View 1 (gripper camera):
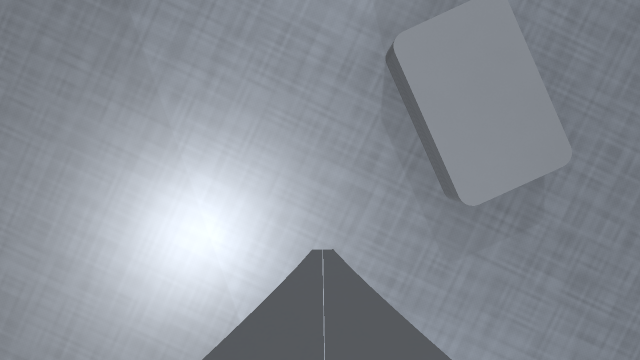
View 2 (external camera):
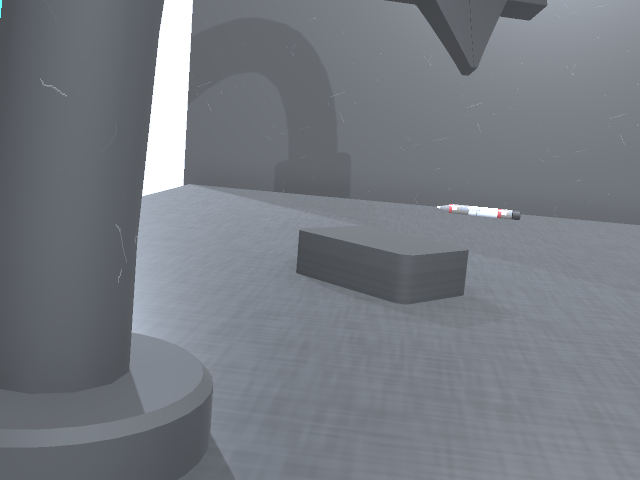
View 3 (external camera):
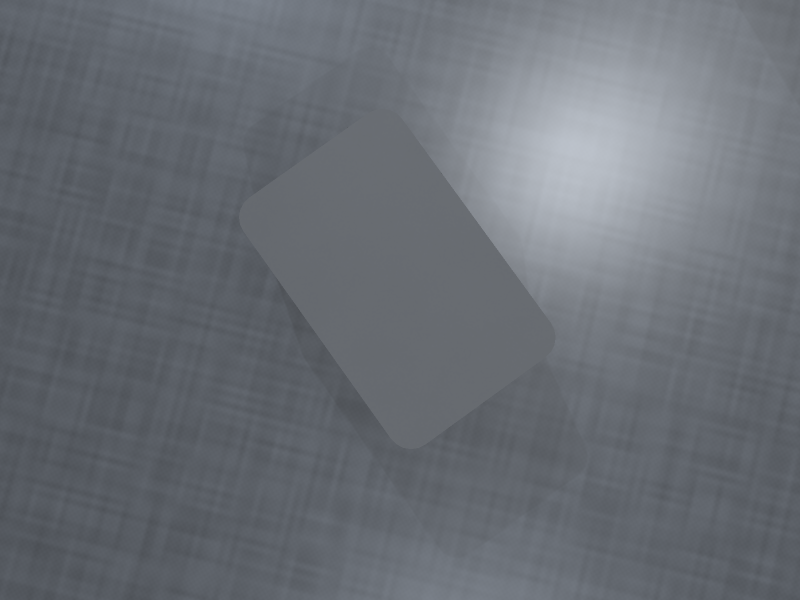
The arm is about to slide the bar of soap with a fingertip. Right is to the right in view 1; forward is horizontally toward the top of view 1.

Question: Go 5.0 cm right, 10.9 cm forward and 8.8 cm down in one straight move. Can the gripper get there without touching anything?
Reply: Yes.
